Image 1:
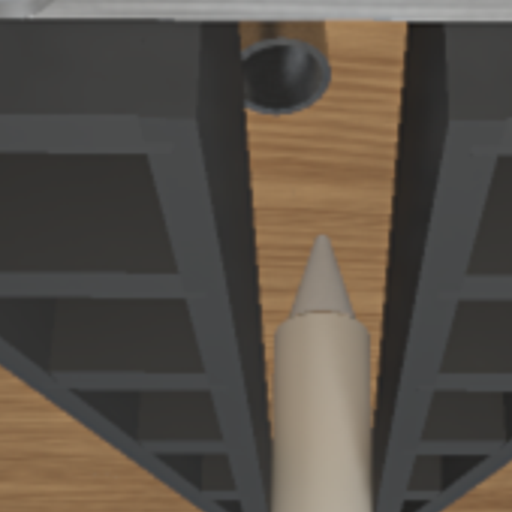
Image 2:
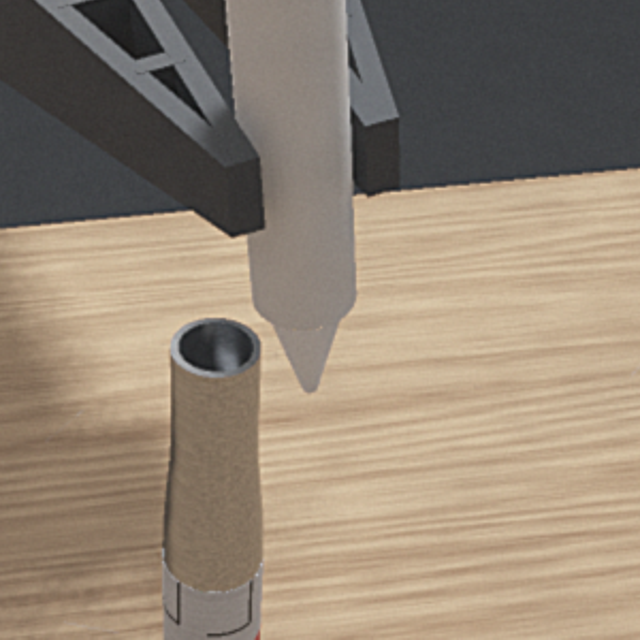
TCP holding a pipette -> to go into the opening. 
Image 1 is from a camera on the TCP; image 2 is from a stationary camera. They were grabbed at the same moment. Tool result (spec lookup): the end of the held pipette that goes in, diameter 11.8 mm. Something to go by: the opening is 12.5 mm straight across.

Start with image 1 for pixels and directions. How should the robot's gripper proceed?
Swing the pipette's back end 6 degrees right, pivoting on its leading end. Move the pipette 3.9 mm left and 25.0 mm toward the camera. Then slide it straight in.
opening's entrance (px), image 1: (279, 78)
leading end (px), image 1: (322, 239)
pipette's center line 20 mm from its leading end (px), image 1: (322, 348)
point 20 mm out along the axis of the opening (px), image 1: (290, 193)
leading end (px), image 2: (309, 387)
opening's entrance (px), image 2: (215, 346)
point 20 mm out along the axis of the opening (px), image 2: (217, 248)
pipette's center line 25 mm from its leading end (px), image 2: (301, 257)
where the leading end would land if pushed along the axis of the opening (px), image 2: (306, 439)
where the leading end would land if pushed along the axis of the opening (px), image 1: (316, 186)

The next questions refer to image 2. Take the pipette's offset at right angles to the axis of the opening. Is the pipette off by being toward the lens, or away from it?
Toward the lens, 20.5 mm.

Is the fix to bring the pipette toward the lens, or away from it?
Away from the lens, 20.5 mm.
